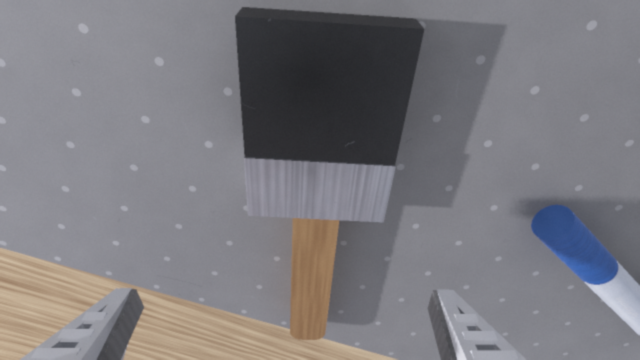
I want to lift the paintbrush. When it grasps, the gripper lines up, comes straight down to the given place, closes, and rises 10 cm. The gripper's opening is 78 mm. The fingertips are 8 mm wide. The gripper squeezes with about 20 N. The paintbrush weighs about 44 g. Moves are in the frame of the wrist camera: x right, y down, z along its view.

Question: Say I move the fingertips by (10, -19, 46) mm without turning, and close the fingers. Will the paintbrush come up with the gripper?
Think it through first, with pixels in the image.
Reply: Open fingertips: (222, 212) and (421, 212)
Their height above the table: 9 mm
Way in: clear.
The fingers overlap it by 4 mm from their tips.
Width at the pads: 51 mm
Once gripped, the pads press on it head-on.
Weight: about 44 g
Center of mass: (317, 191), 8 mm horizontally from the middle of where it's gripped
The pads can hold that.
Answer: Yes

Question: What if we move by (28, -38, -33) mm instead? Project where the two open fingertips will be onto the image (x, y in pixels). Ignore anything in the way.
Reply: (209, 144) and (639, 145)

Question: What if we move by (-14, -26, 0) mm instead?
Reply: (87, 203) and (375, 204)
